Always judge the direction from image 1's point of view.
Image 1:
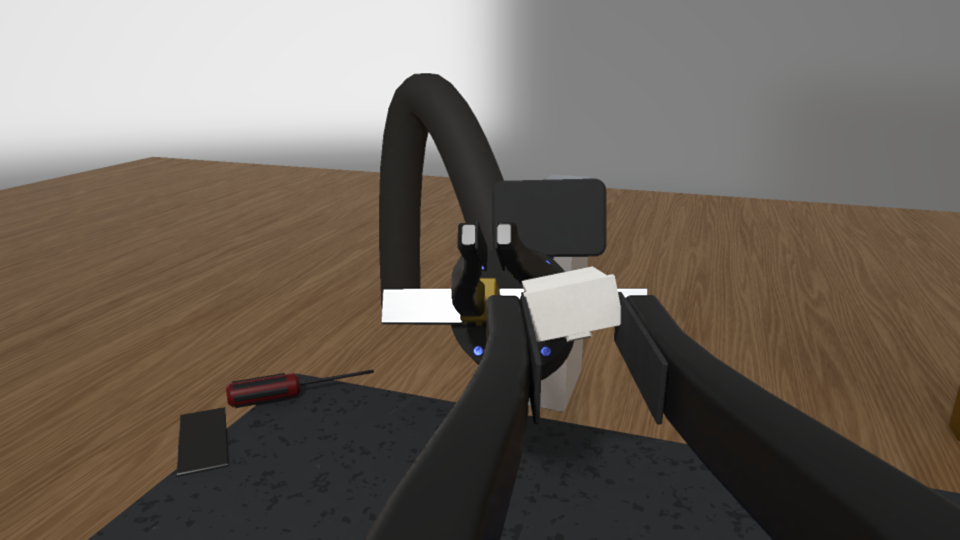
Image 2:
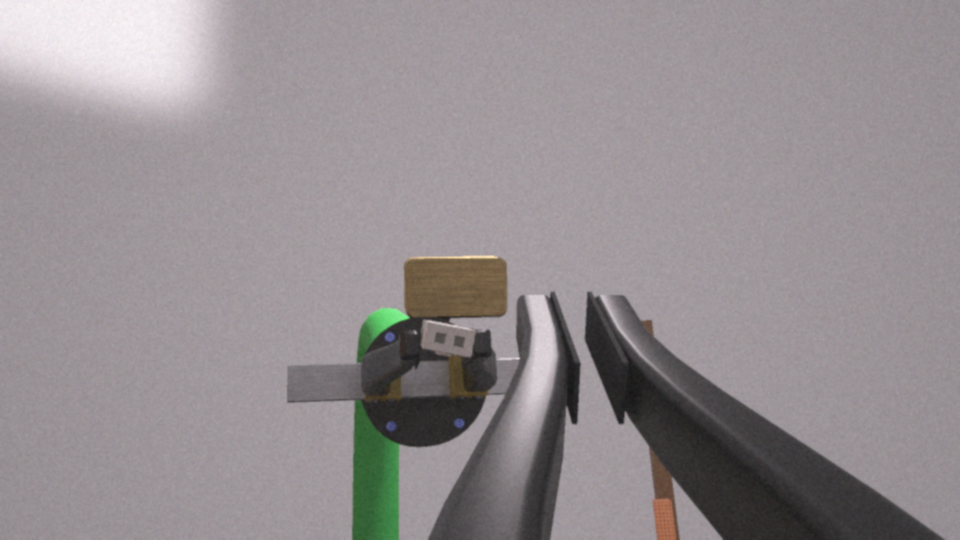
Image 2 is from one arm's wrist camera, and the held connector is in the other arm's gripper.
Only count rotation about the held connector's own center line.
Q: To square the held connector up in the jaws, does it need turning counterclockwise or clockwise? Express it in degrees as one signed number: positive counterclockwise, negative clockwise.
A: -12
